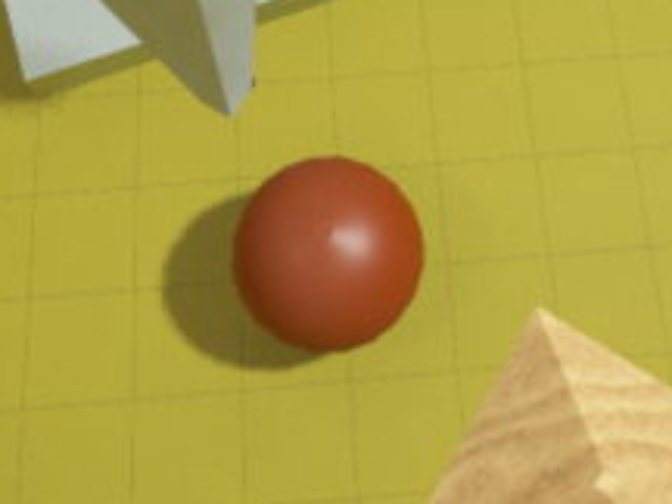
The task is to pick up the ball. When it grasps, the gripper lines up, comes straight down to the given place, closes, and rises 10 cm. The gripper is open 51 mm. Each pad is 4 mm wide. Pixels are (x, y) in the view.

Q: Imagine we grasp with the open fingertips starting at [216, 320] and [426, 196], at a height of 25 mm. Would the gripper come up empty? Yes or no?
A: No
